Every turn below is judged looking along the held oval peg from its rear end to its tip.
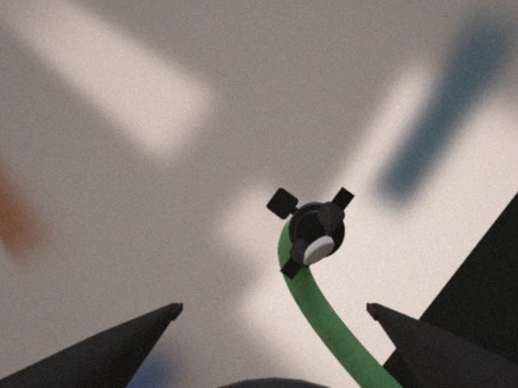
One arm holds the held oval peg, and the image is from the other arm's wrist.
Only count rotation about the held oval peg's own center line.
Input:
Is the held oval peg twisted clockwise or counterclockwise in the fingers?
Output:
Counterclockwise
